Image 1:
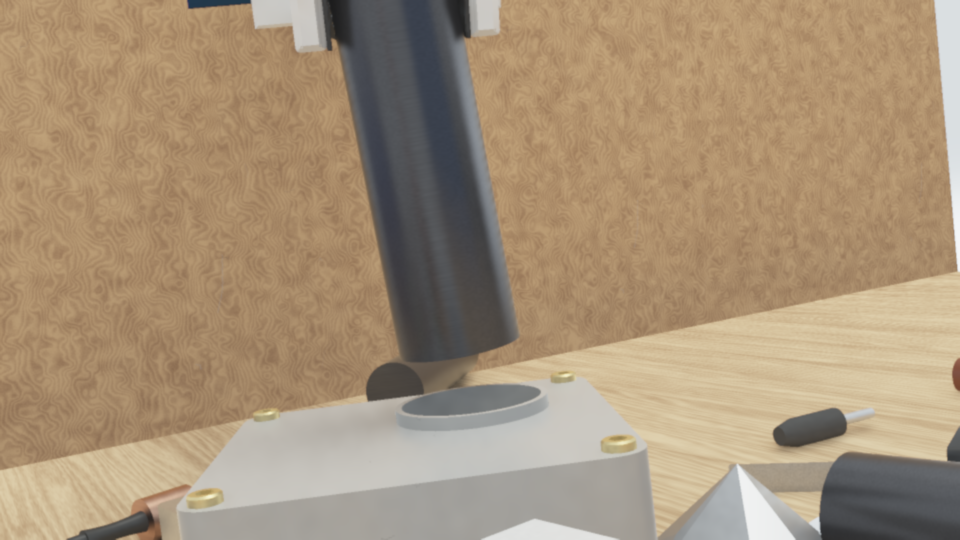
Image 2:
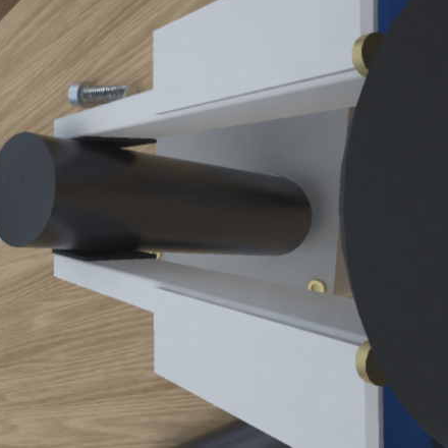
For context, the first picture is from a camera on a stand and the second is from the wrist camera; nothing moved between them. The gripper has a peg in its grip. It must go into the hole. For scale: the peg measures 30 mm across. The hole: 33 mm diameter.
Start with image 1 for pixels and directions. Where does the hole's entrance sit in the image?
(471, 399)

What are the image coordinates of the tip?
(459, 345)

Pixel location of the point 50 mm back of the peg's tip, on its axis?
(420, 143)

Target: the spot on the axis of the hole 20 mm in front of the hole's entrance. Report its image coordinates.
(461, 314)

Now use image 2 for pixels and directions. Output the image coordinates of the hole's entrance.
(257, 213)

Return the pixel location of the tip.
(272, 215)

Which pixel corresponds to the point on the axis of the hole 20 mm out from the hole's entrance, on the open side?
(228, 214)

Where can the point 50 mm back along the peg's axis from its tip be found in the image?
(185, 206)

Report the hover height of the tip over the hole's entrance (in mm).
11.1 mm

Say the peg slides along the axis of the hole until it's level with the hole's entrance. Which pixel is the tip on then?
(287, 215)

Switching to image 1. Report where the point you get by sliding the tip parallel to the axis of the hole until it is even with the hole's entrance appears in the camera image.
(465, 390)

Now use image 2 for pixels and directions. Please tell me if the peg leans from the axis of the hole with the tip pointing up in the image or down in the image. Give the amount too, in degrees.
down, 4°

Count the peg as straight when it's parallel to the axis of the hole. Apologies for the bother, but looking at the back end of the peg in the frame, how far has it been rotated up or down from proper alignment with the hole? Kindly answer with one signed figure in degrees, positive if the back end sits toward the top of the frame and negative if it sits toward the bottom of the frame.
+4°

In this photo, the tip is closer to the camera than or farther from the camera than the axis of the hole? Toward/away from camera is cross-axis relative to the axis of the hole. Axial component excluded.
closer

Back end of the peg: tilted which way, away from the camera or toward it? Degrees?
Away from the camera, 2°

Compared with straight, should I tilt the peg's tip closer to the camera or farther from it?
Farther from the camera.

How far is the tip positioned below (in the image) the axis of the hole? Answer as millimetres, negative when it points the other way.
1.0

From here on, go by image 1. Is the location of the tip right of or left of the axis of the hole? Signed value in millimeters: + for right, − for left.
-1.2
